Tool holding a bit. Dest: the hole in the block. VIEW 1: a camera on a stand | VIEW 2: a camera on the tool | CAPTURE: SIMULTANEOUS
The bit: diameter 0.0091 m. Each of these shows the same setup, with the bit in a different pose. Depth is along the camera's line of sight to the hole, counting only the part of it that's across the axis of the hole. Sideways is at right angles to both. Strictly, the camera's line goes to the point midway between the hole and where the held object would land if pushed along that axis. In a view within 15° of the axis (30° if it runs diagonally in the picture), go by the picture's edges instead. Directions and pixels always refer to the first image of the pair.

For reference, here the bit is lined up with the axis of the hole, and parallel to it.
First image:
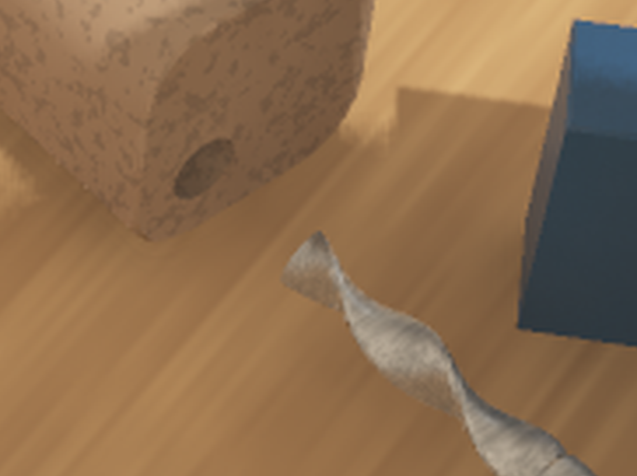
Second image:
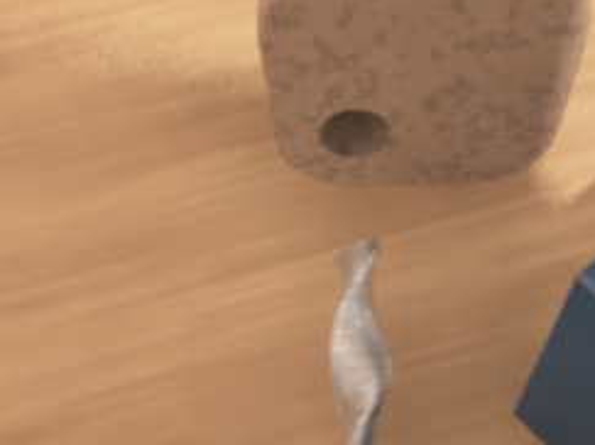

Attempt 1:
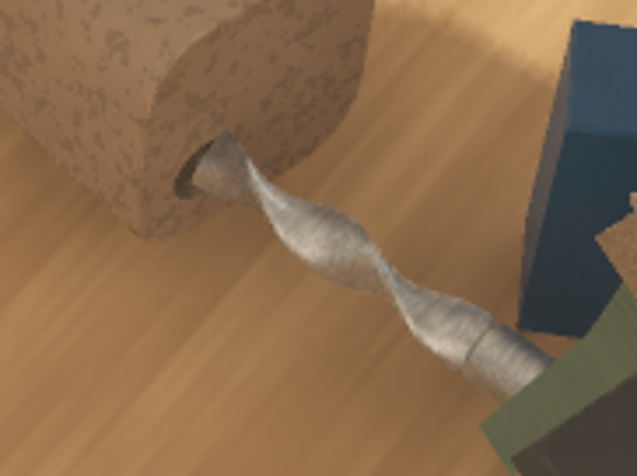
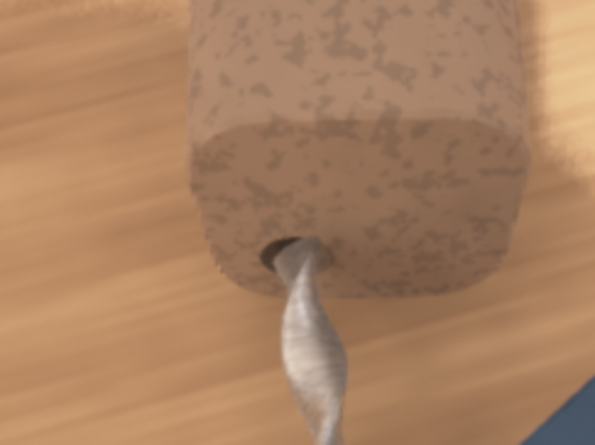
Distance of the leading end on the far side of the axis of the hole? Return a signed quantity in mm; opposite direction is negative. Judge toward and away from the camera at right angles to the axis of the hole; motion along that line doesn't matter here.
-2.5

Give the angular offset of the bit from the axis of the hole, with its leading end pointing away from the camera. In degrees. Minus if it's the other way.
-6.1
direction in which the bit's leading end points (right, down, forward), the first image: [-0.71, -0.54, 0.45]
